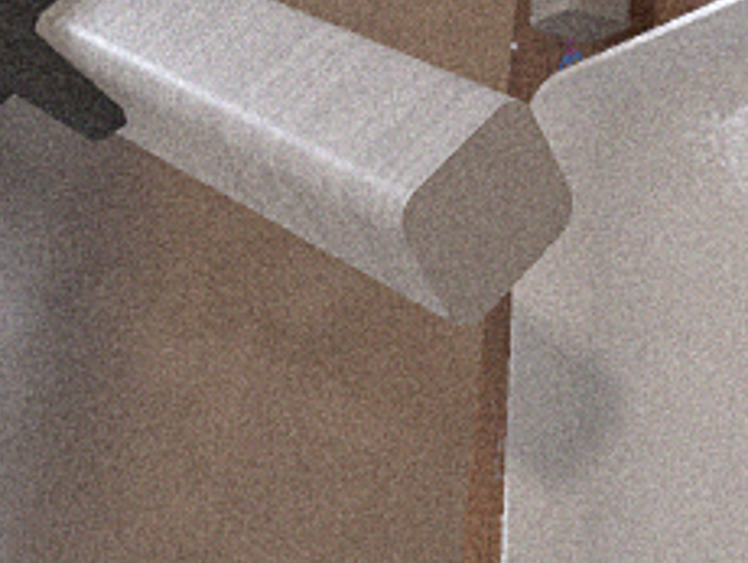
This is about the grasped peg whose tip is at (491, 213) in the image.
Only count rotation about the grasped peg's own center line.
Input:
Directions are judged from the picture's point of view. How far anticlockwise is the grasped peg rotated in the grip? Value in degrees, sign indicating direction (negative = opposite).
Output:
+9
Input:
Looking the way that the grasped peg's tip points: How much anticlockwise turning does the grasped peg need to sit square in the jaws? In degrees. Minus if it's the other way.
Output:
+9
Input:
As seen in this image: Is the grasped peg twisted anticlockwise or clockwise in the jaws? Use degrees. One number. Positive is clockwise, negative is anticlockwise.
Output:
-9
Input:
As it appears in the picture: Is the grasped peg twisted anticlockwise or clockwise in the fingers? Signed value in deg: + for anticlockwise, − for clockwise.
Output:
+9
